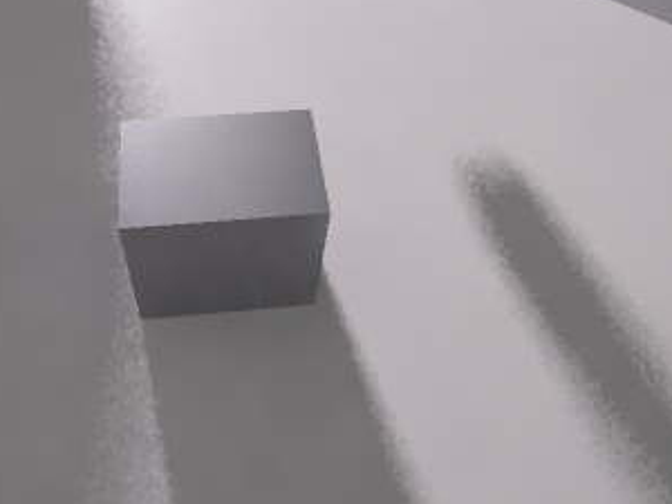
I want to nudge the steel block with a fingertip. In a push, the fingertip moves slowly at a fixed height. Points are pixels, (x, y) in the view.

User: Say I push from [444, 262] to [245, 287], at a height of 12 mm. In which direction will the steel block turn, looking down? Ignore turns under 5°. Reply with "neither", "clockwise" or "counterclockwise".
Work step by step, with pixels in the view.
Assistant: In the view, it goes mostly left.
The center of mass is at [223, 217]. Projected to the push's height, it's at [223, 235].
The push's line passes below the center of mass.
Pushing left, below the center of mass, turns it clockwise.
Answer: clockwise
